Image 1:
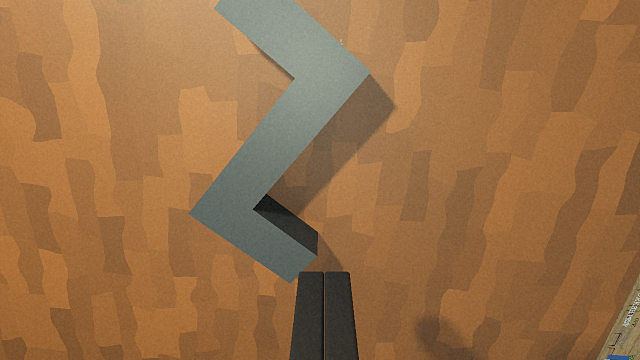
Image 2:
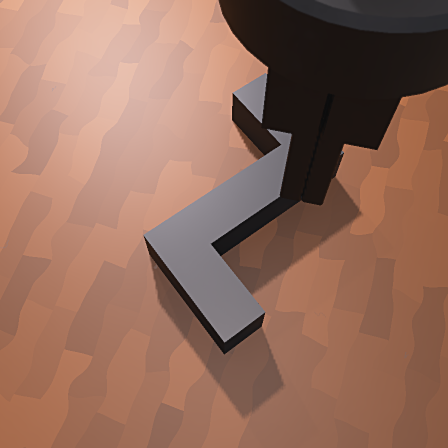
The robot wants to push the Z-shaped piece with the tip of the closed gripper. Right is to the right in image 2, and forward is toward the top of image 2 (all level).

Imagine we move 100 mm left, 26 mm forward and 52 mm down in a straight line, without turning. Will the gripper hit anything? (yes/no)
no
